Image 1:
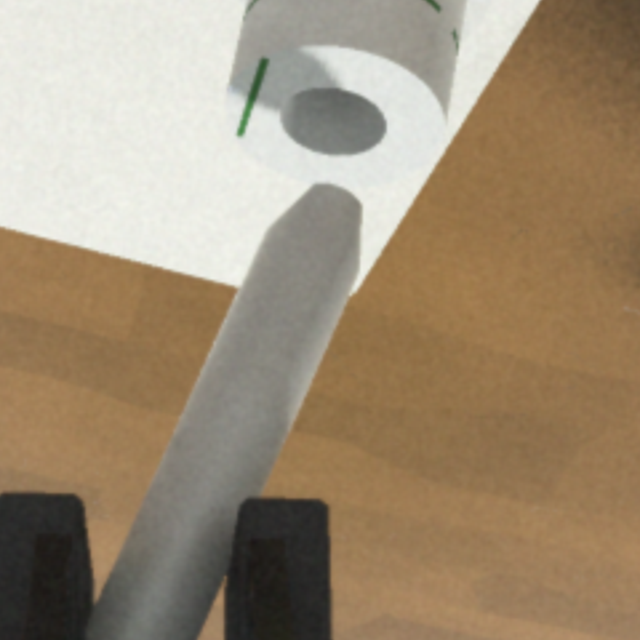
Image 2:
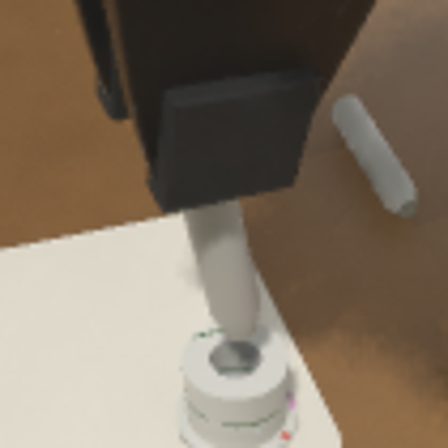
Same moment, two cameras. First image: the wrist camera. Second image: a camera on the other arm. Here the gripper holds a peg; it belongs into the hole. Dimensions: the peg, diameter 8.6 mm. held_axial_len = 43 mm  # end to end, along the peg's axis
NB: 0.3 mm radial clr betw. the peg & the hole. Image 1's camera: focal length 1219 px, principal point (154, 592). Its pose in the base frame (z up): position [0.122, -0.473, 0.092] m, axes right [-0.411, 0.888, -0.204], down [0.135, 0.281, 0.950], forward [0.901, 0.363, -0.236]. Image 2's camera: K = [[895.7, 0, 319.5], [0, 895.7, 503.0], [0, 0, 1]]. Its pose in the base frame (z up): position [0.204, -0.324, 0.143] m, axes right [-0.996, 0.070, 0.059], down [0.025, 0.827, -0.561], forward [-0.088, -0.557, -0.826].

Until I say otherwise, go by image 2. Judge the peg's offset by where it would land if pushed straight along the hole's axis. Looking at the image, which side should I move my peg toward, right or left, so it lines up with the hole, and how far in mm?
Left, 1.0 mm
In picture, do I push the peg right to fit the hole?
No
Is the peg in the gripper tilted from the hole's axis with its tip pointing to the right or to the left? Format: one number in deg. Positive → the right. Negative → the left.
10
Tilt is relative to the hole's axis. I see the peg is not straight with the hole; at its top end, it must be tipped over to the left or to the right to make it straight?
It must be tipped to the right.
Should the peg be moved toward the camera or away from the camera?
away from the camera
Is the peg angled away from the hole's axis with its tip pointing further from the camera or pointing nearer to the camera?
nearer
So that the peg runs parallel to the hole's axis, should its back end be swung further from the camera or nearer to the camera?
nearer
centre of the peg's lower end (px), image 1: (335, 199)
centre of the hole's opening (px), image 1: (332, 123)
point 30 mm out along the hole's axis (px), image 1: (268, 448)
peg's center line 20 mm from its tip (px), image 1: (240, 412)
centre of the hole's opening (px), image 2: (235, 358)
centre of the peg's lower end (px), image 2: (241, 332)
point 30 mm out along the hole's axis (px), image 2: (232, 216)
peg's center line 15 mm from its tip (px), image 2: (222, 254)
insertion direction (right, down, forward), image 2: [-0.06, 0.56, 0.83]
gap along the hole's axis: 7.4 mm
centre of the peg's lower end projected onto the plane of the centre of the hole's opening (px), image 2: (241, 363)
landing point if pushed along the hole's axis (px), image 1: (350, 123)
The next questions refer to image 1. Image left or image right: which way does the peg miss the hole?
Image right
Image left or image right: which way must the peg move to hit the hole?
Image left
